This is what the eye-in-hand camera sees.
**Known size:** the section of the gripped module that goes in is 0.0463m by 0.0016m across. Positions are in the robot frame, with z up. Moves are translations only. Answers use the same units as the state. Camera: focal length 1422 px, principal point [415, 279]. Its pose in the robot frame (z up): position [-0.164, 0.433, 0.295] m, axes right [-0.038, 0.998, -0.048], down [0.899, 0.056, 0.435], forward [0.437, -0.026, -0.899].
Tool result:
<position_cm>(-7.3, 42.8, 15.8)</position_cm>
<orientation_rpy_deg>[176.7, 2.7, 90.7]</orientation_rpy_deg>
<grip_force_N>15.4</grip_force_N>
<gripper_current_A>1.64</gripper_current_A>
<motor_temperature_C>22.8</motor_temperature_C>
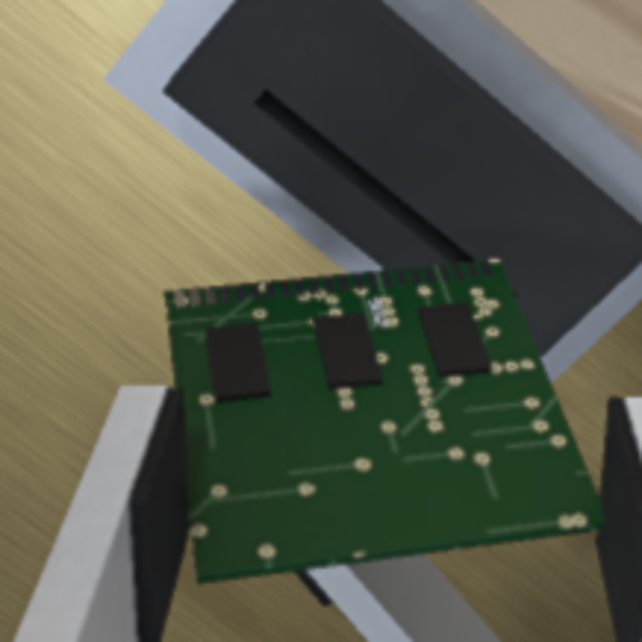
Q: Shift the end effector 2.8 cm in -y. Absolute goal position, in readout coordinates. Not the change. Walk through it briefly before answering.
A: Now at (-7.3, 42.8, 15.8)
Move by (0.0, -2.8, 0.0)
x: -7.3 + 0.0 = -7.3
y: 42.8 - 2.8 = 40.0
z: 15.8 + 0.0 = 15.8
Answer: (-7.3, 40.0, 15.8)
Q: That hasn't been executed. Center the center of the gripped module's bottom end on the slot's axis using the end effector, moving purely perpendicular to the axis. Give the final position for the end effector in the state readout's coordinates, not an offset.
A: (-7.9, 43.4, 15.8)
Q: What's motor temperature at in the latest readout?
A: 22.8 C
